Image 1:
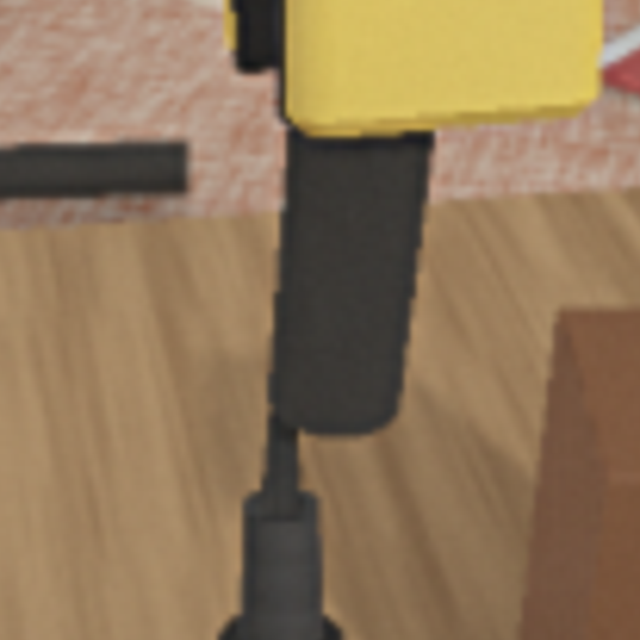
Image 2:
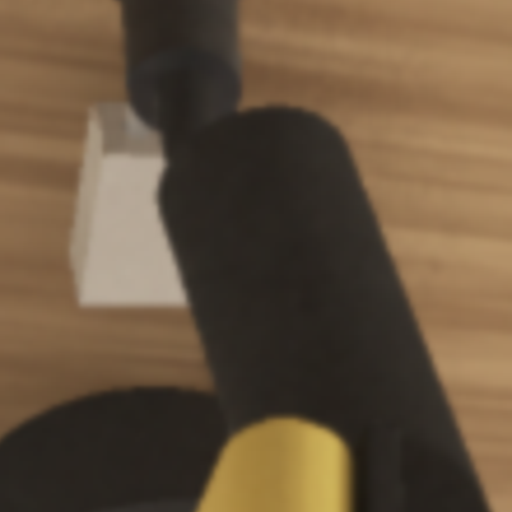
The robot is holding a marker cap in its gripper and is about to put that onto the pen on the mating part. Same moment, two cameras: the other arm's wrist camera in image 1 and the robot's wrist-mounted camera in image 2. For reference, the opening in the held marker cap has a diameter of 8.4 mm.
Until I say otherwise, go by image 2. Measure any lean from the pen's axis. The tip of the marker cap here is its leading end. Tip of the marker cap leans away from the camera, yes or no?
No
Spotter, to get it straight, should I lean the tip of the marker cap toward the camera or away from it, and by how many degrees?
Away from the camera, 2°
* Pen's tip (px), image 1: [281, 413]
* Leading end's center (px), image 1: [333, 401]
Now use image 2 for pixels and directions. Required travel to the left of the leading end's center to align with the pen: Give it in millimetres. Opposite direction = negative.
3.6
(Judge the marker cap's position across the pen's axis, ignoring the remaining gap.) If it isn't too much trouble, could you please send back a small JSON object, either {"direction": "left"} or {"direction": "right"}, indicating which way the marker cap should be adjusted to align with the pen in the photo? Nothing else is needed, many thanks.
{"direction": "left"}
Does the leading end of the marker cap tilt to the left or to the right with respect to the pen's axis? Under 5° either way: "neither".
Left
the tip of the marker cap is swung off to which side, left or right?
left
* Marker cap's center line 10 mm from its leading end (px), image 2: [301, 313]
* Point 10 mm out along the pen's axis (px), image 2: [197, 326]
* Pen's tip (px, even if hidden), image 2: [190, 196]
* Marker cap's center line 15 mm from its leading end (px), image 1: [349, 246]
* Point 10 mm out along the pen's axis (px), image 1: [282, 303]
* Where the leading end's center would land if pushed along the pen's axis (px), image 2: [251, 154]
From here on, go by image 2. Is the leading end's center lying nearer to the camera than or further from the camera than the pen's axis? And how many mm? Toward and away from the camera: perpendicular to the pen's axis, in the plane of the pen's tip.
2.9 mm nearer
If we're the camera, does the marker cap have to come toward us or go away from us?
away from us
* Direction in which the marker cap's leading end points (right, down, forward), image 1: [-0.05, 0.75, 0.66]
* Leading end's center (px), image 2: [253, 179]
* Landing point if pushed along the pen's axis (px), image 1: [333, 422]
